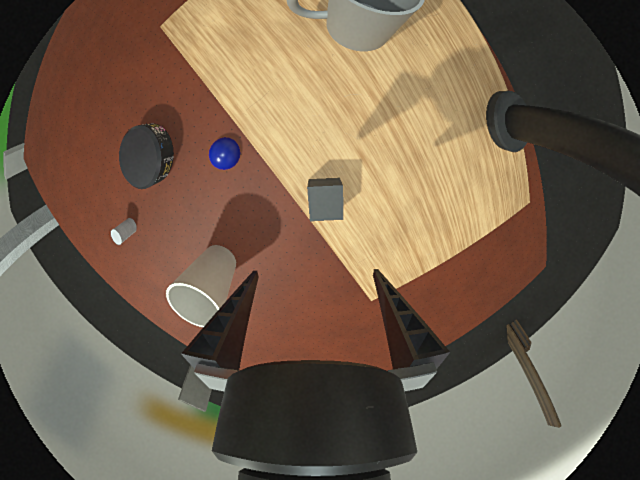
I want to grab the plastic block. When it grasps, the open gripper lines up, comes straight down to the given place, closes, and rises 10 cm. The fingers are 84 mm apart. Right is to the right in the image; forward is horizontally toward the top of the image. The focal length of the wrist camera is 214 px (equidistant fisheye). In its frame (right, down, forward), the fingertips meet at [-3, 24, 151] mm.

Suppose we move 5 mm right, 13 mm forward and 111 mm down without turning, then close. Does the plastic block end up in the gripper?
Yes.

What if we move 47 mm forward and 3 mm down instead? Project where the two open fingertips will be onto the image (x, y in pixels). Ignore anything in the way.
[248, 212] and [381, 210]

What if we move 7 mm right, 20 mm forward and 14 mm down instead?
[266, 241] and [381, 239]
